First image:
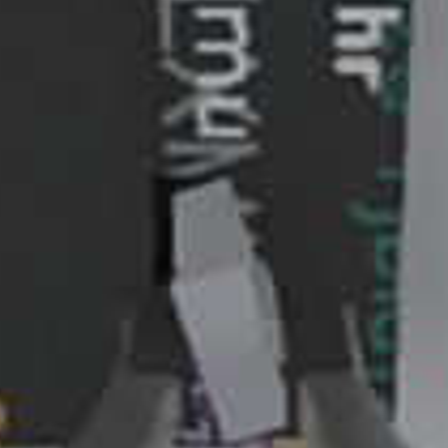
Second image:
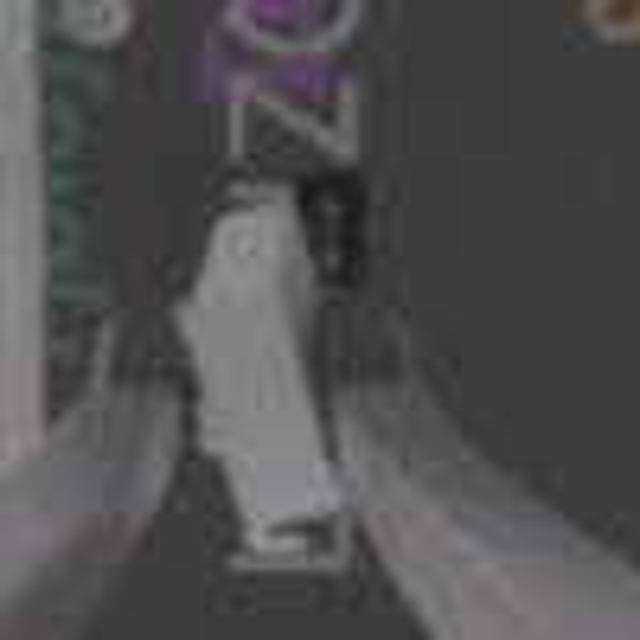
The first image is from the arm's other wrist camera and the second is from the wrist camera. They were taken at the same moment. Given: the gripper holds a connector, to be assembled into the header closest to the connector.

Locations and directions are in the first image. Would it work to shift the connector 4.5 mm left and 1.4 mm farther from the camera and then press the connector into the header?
Not yet. Swing the connector's tail end 3° left, pivoting on its tip. Turn it 17° clockwise, as seen from its tail end. Then make that move, and push it straight in.

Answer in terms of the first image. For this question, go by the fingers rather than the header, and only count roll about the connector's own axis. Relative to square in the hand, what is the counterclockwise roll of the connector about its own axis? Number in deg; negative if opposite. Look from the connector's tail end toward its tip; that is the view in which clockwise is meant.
17
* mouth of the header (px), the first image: (182, 239)
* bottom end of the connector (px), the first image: (221, 248)
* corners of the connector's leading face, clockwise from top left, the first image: (171, 194), (228, 176), (269, 300), (213, 317)
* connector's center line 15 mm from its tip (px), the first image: (227, 299)
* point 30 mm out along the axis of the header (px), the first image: (171, 347)
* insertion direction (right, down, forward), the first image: [0.00, -0.36, 0.93]
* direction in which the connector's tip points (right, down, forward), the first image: [-0.06, -0.35, 0.93]
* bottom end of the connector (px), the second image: (279, 292)
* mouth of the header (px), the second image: (330, 261)
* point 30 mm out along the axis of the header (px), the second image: (345, 372)
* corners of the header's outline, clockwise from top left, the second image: (292, 174), (371, 174), (368, 347), (290, 347)
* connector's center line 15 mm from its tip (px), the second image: (271, 348)
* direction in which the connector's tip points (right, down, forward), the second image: [0.05, -0.21, 0.98]
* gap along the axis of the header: 5.8 mm
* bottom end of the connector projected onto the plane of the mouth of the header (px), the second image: (279, 273)
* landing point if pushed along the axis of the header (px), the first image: (221, 230)
